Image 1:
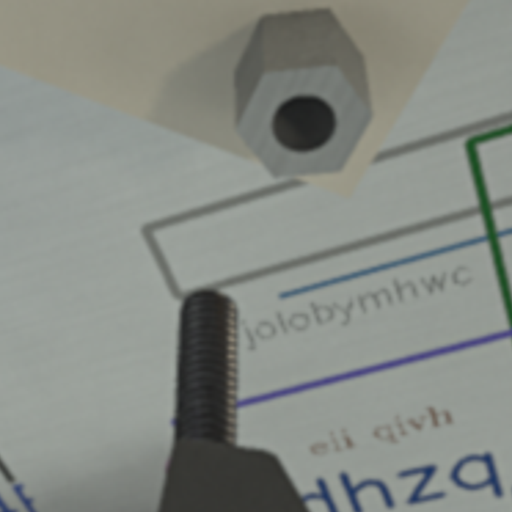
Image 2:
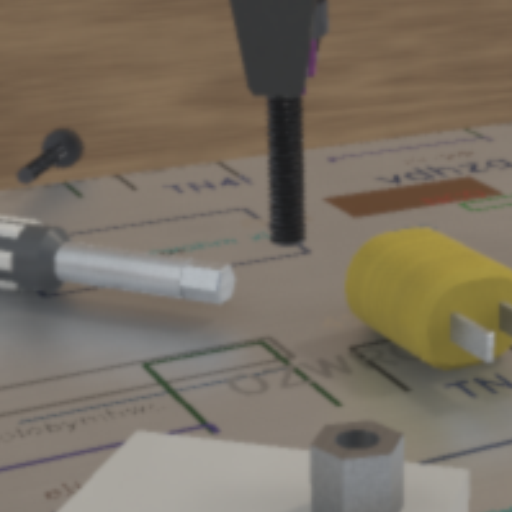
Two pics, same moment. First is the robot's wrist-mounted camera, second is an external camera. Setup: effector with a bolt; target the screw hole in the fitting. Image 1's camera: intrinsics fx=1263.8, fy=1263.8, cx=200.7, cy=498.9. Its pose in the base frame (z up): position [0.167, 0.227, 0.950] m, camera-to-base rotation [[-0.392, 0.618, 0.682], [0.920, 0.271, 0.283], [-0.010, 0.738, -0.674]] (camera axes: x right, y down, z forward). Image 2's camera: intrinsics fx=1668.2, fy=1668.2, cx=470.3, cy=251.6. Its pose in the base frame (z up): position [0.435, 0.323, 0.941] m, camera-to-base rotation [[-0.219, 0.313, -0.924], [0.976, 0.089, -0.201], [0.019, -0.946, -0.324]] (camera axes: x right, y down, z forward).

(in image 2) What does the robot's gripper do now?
Tilt the bolt's tail end 3° further from the camera, pivoting on its tip. Move the bolt 9 mm to the right. Then push it straight in.
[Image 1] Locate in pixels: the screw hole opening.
x=304, y=124
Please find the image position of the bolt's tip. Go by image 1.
x=208, y=309
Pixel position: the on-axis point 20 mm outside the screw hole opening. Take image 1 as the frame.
x=314, y=244
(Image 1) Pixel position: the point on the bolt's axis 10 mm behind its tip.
x=206, y=396
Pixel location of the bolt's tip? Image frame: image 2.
x=288, y=240
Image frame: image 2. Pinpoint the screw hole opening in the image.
x=357, y=439
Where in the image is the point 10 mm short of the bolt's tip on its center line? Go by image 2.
x=286, y=171
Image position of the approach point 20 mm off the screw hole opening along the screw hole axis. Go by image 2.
x=356, y=309
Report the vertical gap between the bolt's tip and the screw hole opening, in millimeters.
30
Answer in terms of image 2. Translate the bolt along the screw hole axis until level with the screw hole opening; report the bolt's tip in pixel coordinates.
x=291, y=441
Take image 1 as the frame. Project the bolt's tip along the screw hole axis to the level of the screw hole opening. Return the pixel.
x=210, y=116
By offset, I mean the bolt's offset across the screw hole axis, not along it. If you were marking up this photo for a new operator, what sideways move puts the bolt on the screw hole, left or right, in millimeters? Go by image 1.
Right, 9 mm
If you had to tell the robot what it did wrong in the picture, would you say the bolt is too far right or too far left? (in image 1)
I'd say it's too far left.
